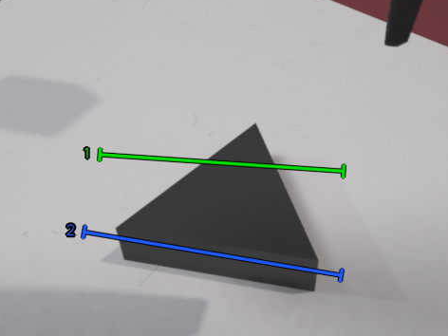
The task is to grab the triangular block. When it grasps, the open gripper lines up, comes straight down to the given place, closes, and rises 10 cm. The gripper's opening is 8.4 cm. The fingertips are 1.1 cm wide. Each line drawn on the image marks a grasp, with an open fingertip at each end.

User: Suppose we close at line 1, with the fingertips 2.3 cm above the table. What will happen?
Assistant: The fingers miss it, and close on air.
